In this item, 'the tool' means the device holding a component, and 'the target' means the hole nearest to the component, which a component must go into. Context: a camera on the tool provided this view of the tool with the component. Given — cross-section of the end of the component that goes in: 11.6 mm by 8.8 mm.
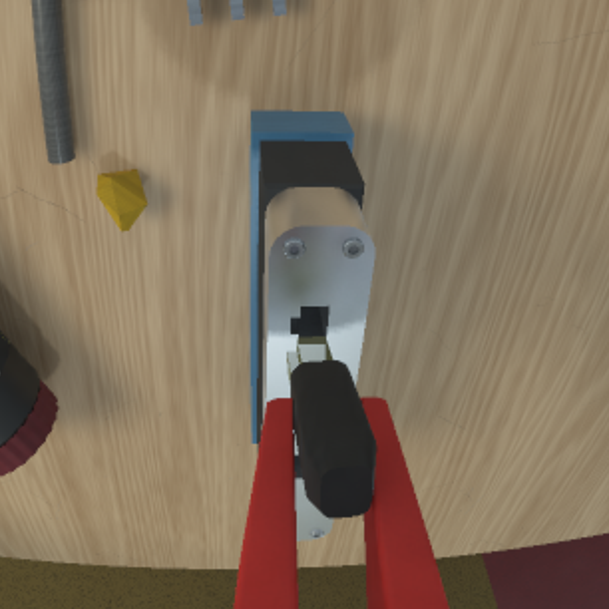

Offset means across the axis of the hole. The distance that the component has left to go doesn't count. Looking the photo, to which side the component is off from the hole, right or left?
Left
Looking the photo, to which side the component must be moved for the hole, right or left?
Right
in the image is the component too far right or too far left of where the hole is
too far left
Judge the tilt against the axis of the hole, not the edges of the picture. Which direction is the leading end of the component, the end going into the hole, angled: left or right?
left
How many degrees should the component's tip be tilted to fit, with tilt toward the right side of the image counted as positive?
3.2°
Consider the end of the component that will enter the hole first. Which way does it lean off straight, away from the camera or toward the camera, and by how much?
Away from the camera, 13.8°
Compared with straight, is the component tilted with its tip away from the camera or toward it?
It's tilted with its tip away from the camera.
